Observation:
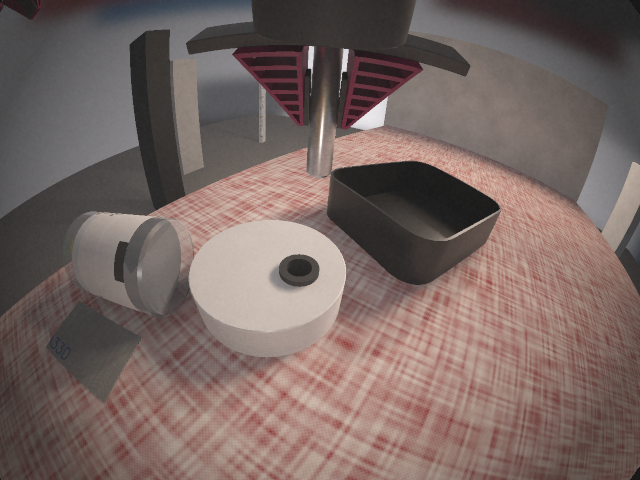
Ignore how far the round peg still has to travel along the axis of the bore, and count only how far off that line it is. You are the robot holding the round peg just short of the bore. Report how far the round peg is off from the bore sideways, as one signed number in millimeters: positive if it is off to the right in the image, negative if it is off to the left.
+8 mm
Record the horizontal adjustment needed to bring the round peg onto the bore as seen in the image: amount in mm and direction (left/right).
8 mm left
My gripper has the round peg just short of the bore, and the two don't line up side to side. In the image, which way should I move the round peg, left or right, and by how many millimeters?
Left, 8 mm
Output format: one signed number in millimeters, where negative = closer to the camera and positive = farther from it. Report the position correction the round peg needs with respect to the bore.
-14
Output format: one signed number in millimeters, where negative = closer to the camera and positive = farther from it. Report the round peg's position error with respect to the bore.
14
